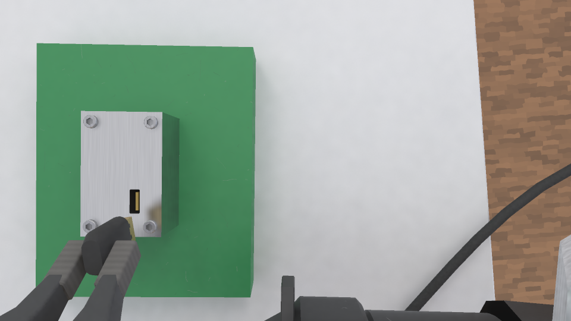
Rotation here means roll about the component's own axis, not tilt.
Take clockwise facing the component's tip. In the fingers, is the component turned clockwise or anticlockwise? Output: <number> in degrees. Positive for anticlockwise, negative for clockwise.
-9
